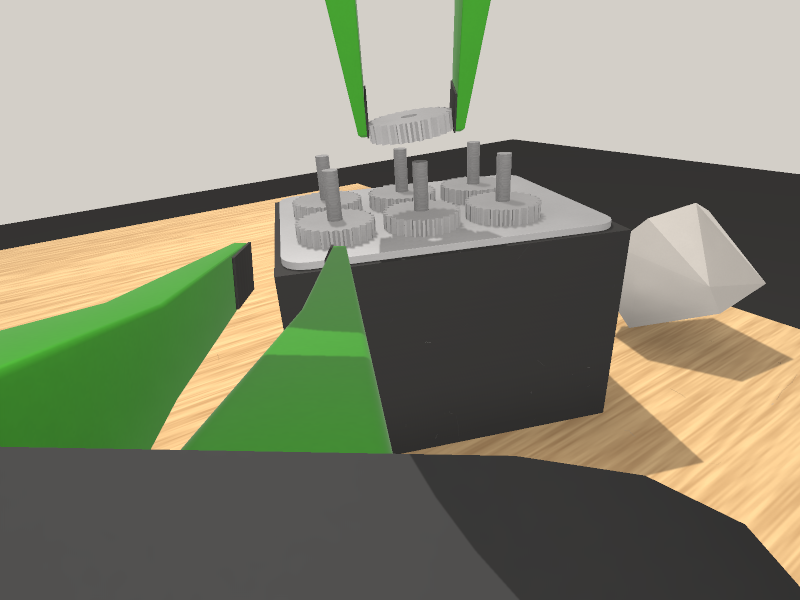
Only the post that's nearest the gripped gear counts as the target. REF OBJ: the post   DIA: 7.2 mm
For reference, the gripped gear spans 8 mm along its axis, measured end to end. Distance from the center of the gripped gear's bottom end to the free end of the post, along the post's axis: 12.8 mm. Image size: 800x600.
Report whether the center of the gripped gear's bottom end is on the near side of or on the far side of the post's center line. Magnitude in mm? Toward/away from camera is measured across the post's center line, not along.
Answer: Unclear from this view: probably between 12.0 mm to the near side and 1.0 mm to the near side. A closer look or another angle would help.

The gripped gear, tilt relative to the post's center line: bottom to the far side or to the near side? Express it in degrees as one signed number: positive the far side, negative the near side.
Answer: +3

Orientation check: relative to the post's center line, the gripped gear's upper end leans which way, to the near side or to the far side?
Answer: Near side

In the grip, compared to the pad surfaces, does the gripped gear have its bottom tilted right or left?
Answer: Right

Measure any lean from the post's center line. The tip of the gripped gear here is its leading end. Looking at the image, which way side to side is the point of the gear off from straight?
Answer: Right

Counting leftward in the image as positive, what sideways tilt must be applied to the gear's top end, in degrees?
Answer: -6°
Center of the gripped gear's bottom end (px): x=411, y=134
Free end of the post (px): x=419, y=161
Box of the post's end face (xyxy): [412, 159, 427, 162]
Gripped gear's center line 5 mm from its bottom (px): x=409, y=122
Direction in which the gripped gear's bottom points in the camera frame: [0.16, 0.86, 0.48]
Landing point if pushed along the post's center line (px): x=412, y=163
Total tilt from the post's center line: 7 degrees
